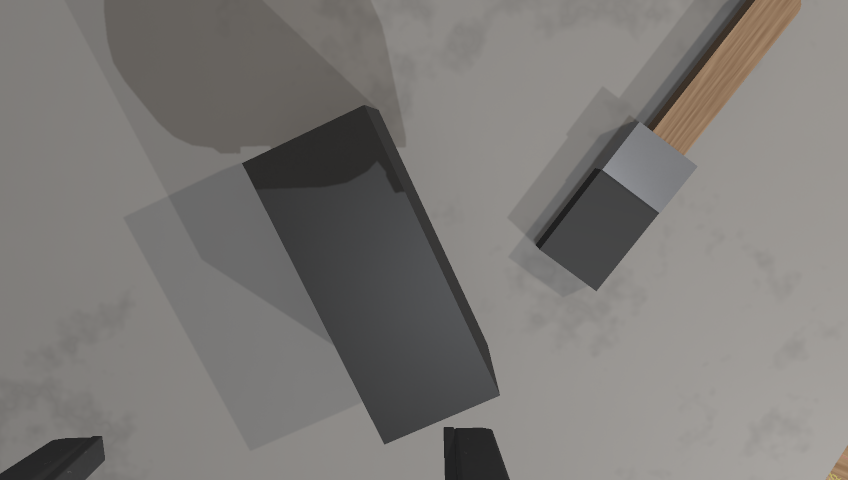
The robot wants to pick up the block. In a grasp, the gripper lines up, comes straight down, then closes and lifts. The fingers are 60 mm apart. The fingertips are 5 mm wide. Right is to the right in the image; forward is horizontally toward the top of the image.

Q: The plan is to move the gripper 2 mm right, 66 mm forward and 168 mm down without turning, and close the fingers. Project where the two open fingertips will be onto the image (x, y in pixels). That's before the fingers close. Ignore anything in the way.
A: (300, 103) and (443, 97)

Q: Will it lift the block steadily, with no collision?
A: No

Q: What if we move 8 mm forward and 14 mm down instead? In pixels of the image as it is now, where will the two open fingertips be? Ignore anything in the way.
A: (138, 375) and (442, 366)
